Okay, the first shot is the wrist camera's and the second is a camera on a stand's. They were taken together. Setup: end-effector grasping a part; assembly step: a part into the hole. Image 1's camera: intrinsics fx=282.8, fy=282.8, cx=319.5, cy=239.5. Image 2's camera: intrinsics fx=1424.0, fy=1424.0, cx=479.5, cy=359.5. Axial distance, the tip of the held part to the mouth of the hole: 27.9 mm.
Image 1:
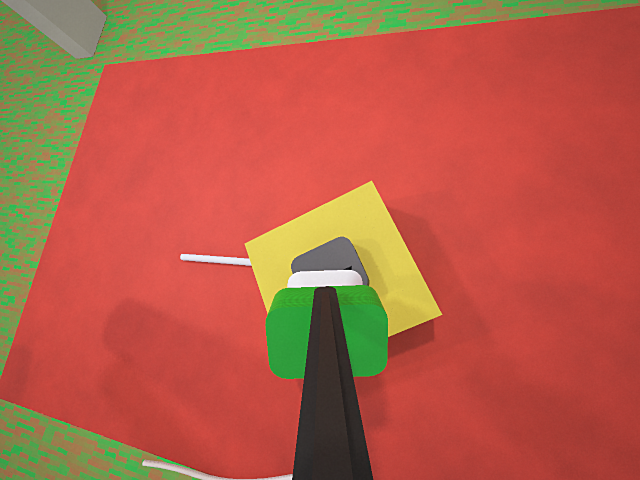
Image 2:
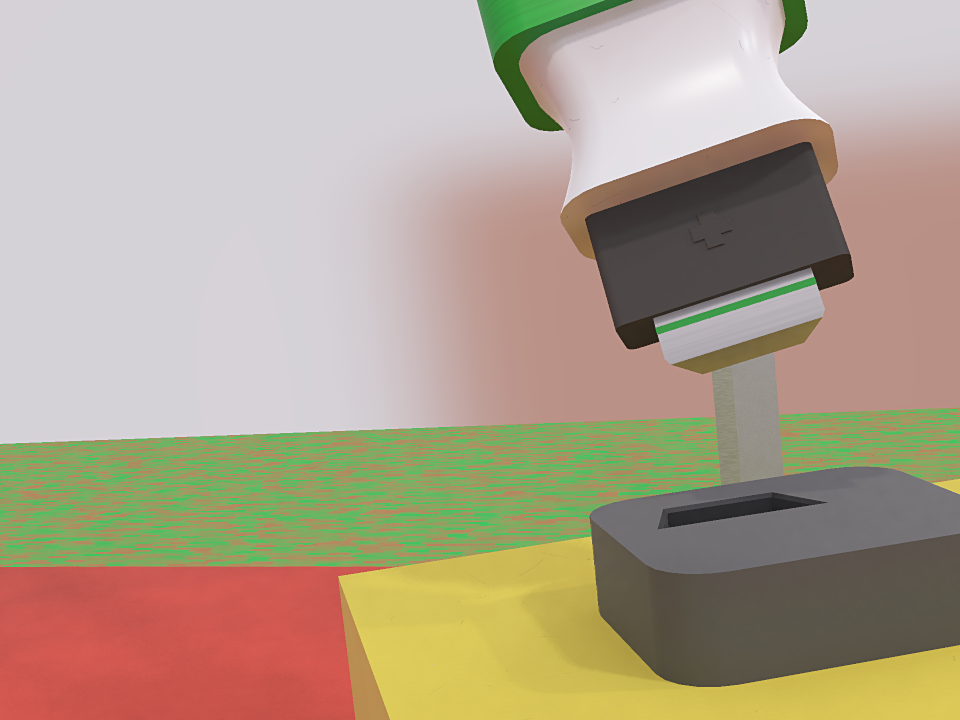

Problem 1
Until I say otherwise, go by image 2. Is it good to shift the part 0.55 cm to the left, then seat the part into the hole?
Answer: No. Tilt the part's tail end 12° to the right and 28° toward the viewer, pivoting on its tip. Turn it 24° anticlockwise, as seen from its tail end. Then make that move, and slide it straight in.
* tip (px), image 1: (324, 276)
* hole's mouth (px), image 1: (338, 279)
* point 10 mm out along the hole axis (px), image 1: (336, 278)
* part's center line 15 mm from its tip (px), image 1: (325, 284)
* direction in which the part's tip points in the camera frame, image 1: [0.00, -0.24, 0.97]
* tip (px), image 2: (749, 350)
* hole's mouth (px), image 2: (730, 508)
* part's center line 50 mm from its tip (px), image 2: (673, 107)
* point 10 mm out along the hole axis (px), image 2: (726, 452)
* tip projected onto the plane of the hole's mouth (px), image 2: (762, 506)
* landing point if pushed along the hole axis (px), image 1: (332, 279)
